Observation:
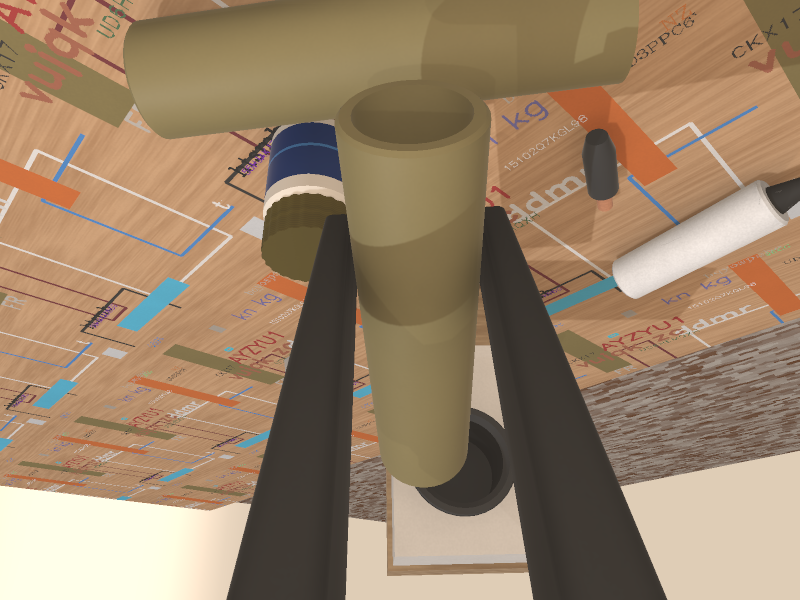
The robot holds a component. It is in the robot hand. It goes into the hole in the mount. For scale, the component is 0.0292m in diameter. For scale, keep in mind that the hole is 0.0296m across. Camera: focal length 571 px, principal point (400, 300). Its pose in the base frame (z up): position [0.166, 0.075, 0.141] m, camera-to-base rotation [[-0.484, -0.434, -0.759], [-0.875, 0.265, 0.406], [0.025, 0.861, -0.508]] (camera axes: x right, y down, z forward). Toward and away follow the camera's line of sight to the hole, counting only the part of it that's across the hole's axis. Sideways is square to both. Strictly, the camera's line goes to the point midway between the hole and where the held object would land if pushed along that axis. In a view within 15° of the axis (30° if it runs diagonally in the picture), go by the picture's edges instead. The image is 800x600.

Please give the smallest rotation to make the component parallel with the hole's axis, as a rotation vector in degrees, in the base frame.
[-7, -12, -4]
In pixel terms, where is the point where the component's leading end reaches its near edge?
(407, 484)
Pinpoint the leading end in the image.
(423, 446)
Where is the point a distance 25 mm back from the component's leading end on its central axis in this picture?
(422, 402)
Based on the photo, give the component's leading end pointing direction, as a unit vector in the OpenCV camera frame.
[0.05, 0.70, 0.71]
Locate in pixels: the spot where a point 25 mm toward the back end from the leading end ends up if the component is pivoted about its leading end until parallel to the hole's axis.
(429, 421)
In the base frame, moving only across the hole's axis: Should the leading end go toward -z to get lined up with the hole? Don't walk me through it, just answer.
No
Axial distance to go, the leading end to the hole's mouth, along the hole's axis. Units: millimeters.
12.9 mm
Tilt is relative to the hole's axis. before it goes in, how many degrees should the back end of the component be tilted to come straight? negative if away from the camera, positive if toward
+12°
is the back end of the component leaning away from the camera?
yes
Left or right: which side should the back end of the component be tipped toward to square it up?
Right
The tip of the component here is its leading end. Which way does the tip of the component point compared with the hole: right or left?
Right
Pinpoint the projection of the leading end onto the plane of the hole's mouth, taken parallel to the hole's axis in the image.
(420, 456)
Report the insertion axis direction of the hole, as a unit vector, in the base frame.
[-0.86, 0.51, 0.00]
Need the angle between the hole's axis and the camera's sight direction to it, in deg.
17
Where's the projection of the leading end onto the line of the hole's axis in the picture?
(467, 447)
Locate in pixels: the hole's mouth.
(462, 458)
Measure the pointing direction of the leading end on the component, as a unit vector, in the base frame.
[-0.87, 0.43, 0.25]
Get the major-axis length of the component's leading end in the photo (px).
88
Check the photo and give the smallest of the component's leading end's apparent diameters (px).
78
